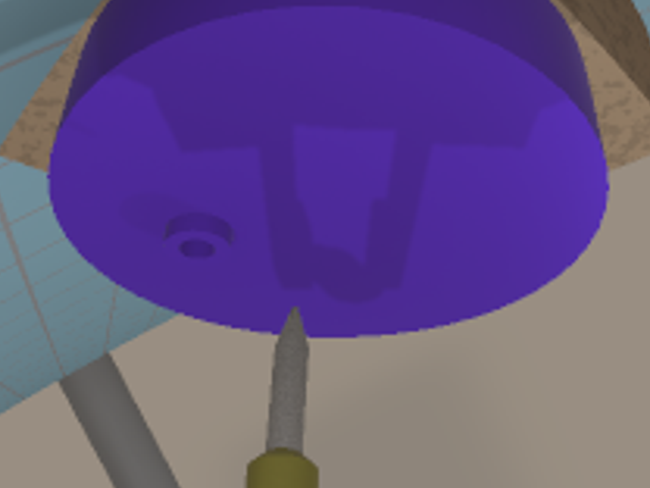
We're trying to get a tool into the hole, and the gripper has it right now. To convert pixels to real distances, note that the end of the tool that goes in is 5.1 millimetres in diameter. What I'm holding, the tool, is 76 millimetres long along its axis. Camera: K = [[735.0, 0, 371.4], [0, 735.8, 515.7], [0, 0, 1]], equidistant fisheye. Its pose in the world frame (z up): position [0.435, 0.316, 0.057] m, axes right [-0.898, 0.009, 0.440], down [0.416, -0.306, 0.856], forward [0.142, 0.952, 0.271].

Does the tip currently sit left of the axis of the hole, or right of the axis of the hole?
right

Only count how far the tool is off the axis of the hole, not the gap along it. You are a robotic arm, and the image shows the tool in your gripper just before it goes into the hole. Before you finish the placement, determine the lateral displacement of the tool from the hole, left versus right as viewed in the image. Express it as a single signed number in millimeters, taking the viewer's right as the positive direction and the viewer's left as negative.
+15.9 mm

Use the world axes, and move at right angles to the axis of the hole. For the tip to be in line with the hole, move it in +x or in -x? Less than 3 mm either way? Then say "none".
+x

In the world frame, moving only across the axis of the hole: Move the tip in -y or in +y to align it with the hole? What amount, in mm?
-y, 1.2 mm

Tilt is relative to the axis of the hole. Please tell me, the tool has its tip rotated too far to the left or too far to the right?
Too far to the right.

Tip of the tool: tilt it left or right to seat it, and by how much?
Left by 2.6°

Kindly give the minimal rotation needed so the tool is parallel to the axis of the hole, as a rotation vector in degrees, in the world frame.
[-9, -1, 4]

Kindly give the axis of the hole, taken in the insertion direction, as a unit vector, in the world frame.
[-0.38, 0.49, -0.78]

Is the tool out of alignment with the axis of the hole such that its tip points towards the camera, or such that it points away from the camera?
away

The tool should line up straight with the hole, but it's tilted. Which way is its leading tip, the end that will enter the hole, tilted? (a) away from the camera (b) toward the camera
a
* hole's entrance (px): (196,249)
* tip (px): (295,307)
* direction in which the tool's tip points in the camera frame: [0.01, -0.93, 0.37]
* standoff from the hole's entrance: 10.5 mm
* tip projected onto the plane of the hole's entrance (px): (298,249)
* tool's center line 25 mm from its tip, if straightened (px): (289,466)
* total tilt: 9.9°
